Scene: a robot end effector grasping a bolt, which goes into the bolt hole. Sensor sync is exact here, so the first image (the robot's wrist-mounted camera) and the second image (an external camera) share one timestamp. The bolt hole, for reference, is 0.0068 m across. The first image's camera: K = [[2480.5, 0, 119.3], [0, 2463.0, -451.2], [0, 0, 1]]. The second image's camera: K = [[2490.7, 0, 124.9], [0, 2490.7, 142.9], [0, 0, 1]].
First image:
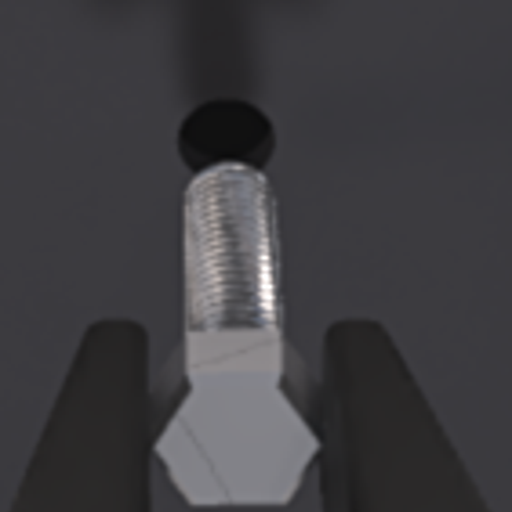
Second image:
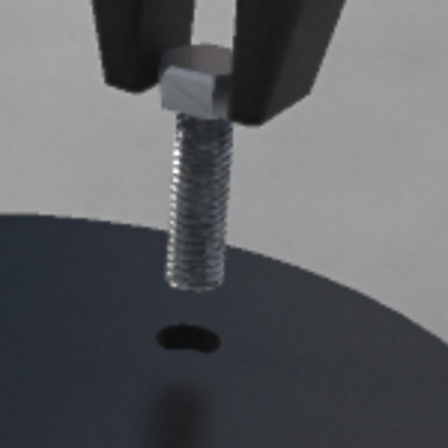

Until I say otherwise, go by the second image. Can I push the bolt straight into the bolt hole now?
Yes. It's lined up and straight, so slide it straight in.
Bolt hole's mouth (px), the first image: [226, 140]
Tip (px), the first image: [230, 199]
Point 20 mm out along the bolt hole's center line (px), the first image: [239, 324]
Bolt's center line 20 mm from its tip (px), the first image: [235, 397]
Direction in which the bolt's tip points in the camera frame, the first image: [0.03, -0.34, 0.94]
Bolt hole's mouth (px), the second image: [188, 339]
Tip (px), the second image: [193, 281]
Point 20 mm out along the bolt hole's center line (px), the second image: [205, 163]
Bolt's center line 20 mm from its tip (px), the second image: [206, 99]
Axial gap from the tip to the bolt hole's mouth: 6.8 mm
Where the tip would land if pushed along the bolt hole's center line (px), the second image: [188, 340]
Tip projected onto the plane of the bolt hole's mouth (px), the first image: [225, 141]
